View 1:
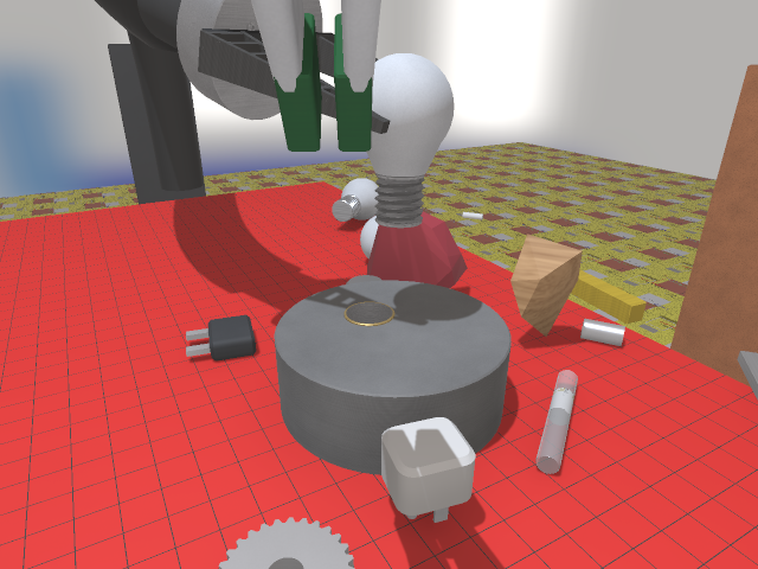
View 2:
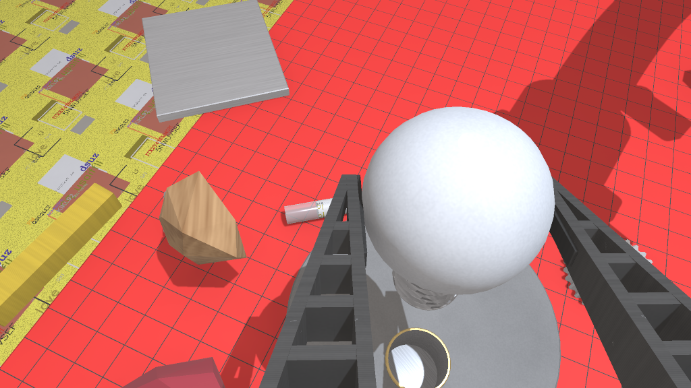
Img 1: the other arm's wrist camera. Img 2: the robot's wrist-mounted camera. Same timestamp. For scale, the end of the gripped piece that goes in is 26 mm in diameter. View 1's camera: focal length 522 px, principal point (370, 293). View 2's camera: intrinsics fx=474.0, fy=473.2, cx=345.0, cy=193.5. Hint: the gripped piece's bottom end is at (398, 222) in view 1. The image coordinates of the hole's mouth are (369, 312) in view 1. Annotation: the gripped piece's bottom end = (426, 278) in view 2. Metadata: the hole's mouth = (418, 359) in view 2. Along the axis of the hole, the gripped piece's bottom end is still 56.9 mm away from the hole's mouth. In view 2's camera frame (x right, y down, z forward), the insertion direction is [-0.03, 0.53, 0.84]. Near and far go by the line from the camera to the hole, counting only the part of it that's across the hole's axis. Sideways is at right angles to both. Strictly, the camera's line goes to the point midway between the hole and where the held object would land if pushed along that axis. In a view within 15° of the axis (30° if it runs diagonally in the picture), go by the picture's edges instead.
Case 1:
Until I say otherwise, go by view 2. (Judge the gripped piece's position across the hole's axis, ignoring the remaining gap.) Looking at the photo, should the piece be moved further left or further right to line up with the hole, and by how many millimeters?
Further right, 12.8 mm

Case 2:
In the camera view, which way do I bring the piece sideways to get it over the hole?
To the right

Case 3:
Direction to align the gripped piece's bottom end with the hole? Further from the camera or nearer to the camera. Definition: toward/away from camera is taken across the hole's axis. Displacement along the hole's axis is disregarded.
nearer

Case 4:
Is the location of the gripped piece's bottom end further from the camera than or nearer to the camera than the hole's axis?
further

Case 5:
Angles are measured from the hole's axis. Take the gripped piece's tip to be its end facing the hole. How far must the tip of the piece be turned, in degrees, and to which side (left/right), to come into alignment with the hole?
2 degrees, left

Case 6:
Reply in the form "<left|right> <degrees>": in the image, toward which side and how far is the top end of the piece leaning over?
left 2

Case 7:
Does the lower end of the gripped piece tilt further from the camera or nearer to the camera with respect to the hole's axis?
further
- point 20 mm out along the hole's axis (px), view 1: (369, 281)
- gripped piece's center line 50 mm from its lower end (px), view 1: (401, 123)
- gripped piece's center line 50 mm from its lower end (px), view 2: (449, 212)
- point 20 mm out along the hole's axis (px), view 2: (425, 348)
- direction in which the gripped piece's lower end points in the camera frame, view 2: [0.01, 0.52, 0.85]
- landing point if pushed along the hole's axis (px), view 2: (405, 324)
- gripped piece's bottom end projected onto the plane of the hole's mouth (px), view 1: (396, 317)

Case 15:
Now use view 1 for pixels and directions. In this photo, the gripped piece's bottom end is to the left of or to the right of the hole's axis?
right

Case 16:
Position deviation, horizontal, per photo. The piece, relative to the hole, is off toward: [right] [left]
Right
